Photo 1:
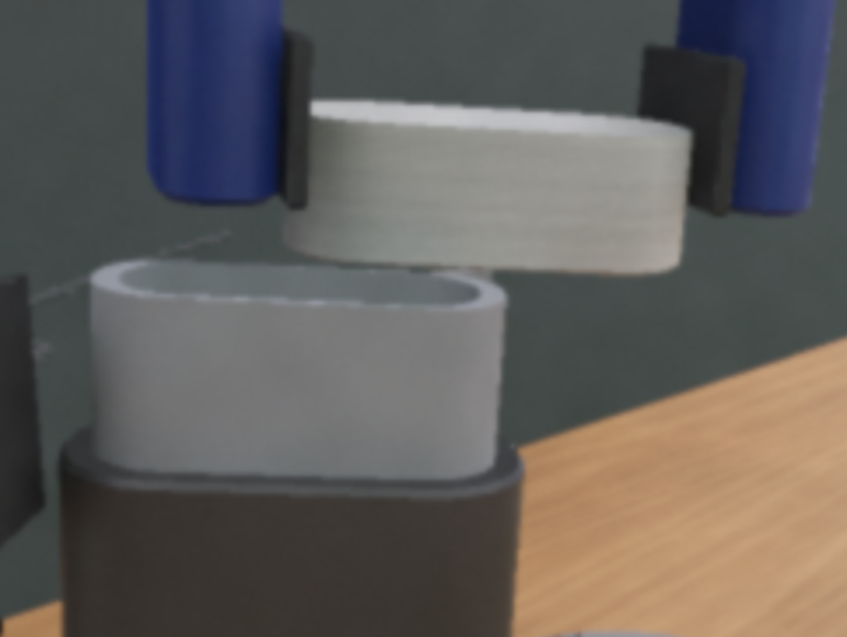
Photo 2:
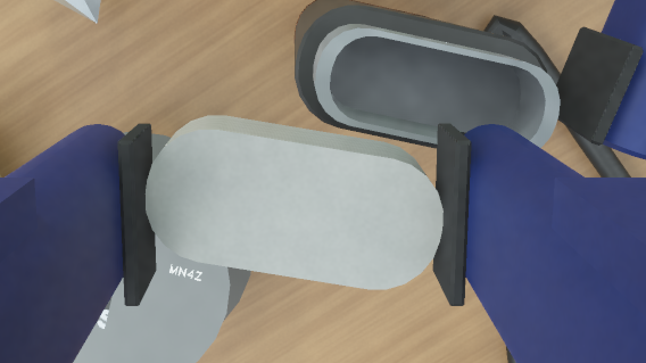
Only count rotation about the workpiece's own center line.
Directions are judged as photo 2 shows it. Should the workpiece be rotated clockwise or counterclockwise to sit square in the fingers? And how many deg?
Counterclockwise, 10 degrees
